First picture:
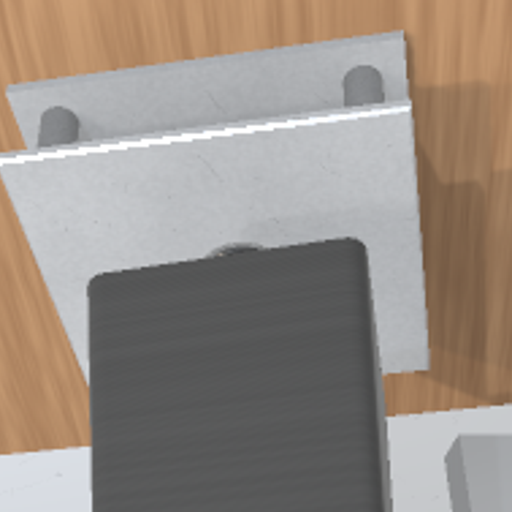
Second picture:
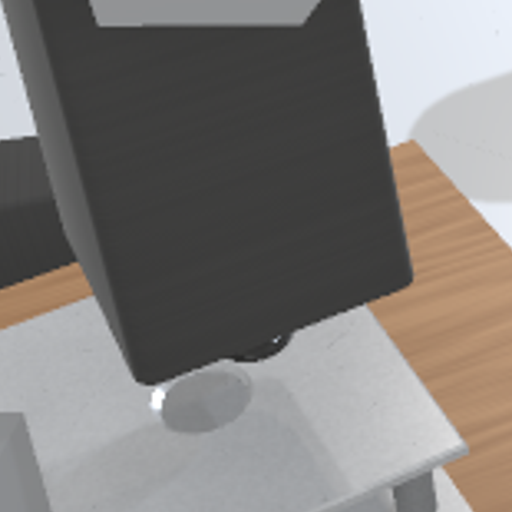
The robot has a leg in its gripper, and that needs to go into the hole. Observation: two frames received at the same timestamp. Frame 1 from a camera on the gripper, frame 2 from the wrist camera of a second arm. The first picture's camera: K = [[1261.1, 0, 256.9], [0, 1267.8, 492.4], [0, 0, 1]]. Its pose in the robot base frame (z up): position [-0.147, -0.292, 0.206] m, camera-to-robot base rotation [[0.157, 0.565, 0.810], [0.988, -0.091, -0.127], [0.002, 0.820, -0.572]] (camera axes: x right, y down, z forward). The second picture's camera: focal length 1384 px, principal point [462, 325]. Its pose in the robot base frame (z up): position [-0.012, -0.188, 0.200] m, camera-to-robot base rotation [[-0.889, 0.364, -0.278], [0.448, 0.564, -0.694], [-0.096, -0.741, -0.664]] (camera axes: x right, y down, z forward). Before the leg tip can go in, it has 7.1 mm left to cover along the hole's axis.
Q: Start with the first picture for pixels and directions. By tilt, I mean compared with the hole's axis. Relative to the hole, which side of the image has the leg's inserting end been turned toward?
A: Left
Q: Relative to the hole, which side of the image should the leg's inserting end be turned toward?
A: Right
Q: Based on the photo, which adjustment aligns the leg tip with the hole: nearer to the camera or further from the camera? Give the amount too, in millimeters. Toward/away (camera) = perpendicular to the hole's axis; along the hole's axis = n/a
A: 7.7 mm further
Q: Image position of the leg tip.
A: [242, 273]
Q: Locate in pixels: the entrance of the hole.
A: [242, 276]
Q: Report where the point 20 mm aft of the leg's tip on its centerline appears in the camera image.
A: [247, 396]
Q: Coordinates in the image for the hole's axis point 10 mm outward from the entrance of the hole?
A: [242, 332]
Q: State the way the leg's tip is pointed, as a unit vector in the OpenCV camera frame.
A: [-0.04, -0.81, 0.59]
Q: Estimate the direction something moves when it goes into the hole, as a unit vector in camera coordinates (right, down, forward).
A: [0.00, -0.82, 0.57]
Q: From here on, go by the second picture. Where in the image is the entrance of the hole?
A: [202, 396]
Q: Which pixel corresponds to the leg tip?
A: [253, 335]
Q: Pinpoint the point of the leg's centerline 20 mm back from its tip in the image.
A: [221, 200]
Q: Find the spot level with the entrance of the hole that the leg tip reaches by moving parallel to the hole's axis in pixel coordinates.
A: [264, 378]
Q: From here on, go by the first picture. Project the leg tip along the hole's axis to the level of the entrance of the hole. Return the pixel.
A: [242, 233]
